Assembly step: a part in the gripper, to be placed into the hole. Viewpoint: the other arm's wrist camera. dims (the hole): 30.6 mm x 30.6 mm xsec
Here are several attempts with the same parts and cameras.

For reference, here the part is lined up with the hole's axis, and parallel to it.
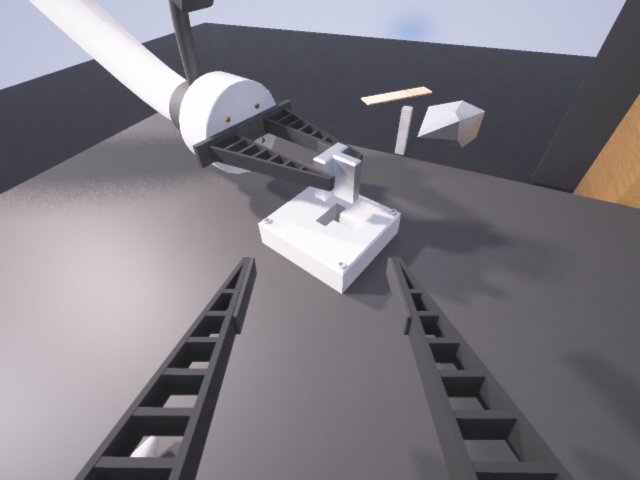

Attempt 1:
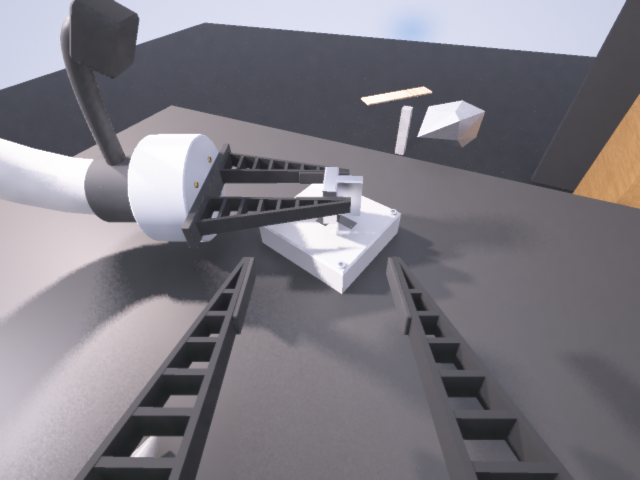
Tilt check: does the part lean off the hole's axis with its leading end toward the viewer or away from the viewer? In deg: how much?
away, 3 deg

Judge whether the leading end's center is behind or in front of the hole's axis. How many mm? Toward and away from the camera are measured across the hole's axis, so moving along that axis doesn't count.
in front, 1.6 mm

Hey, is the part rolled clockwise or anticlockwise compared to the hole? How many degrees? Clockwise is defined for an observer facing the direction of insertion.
anticlockwise, 33 deg
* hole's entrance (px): [339, 218]

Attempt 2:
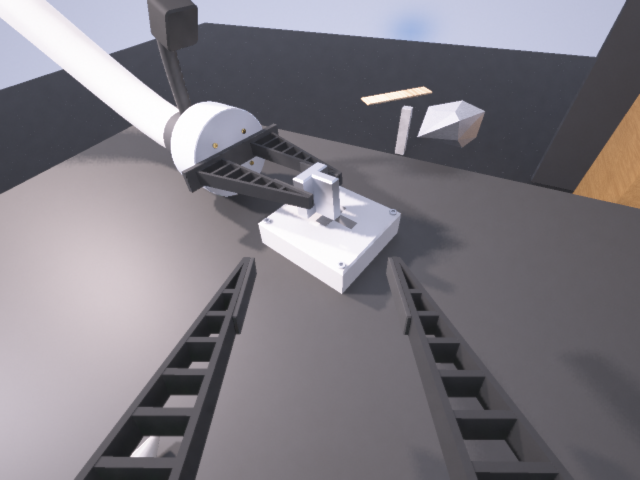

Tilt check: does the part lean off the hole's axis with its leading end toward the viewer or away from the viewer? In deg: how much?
toward, 3 deg

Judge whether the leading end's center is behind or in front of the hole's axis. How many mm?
in front, 4.5 mm

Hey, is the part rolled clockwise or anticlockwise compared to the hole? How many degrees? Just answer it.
0 deg
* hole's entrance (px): [339, 218]

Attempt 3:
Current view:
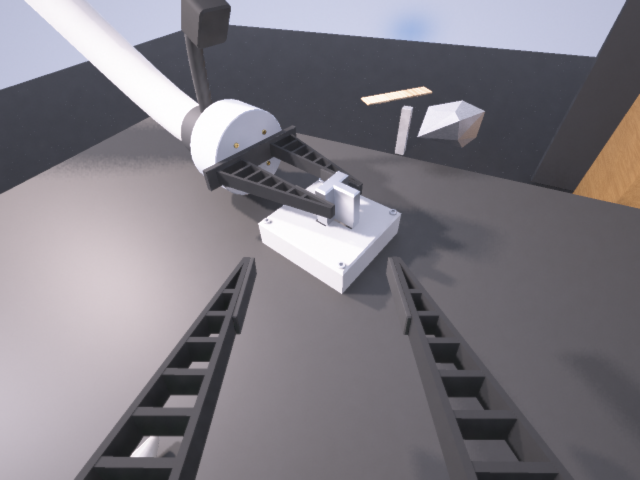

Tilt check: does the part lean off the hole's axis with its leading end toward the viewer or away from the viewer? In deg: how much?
away, 3 deg

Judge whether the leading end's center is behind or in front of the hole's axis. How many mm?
in front, 1.4 mm

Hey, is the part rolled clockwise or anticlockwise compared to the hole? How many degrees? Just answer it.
clockwise, 1 deg
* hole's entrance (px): [339, 218]

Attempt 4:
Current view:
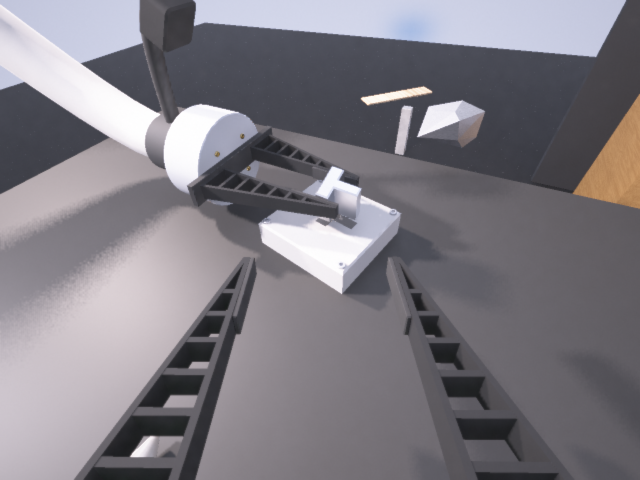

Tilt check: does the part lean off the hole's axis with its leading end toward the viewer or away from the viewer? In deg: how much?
away, 17 deg

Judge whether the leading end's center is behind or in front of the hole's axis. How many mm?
behind, 2.5 mm

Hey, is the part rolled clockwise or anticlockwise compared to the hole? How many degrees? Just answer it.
anticlockwise, 11 deg
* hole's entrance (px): [339, 218]
